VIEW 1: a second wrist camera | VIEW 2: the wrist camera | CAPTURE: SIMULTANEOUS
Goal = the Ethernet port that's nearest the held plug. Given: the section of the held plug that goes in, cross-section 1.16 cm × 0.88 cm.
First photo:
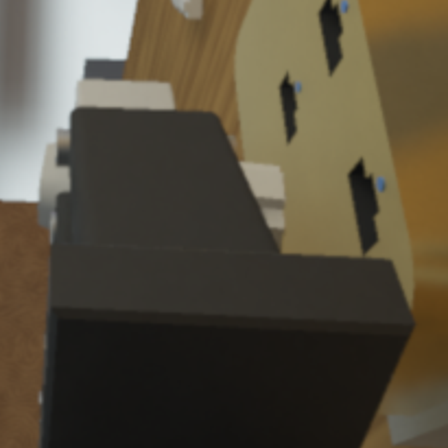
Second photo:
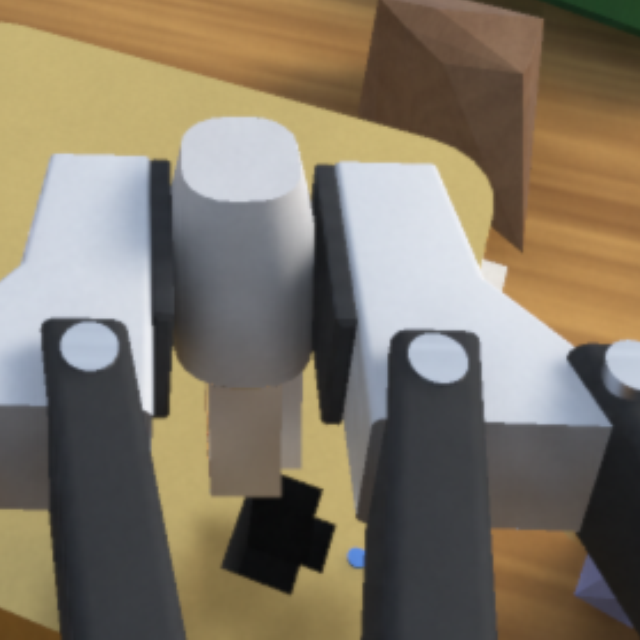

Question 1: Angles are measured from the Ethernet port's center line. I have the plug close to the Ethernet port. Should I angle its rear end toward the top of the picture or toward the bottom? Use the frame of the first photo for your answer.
Bottom
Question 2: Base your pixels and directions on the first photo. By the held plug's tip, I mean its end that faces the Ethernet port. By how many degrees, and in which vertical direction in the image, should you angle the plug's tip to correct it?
4° up
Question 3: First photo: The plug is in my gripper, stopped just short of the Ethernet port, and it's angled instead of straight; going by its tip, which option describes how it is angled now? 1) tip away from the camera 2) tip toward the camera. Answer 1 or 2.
2
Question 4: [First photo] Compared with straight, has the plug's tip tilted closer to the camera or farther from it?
Closer to the camera.
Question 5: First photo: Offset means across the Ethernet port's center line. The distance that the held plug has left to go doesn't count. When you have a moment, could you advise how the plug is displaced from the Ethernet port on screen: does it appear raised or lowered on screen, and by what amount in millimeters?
Lowered, 1.3 mm
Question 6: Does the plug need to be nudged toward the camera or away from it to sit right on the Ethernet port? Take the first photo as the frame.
Toward it
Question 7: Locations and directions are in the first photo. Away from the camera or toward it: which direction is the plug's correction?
Toward the camera.
